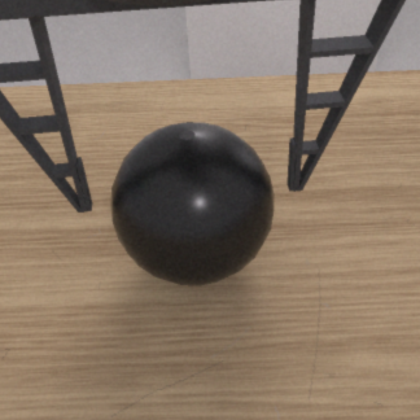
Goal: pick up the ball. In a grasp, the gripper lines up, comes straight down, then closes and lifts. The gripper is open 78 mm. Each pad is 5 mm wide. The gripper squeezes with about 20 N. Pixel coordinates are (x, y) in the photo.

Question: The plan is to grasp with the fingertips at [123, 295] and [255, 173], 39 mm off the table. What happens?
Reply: A finger hits the ball on the way in.
